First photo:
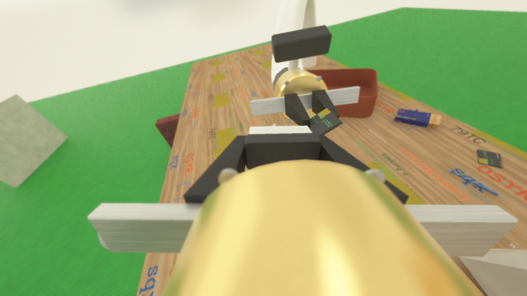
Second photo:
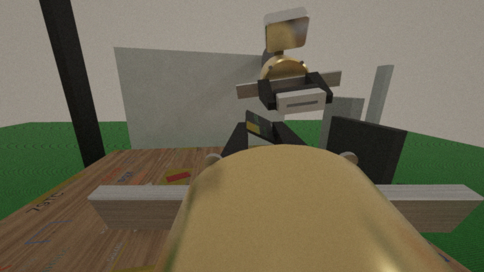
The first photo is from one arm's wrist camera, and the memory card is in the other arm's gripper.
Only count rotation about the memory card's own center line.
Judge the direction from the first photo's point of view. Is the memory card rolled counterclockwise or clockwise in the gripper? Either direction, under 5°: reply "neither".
counterclockwise
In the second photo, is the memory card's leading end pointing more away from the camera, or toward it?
away
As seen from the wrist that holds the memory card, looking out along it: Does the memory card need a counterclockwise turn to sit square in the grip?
yes
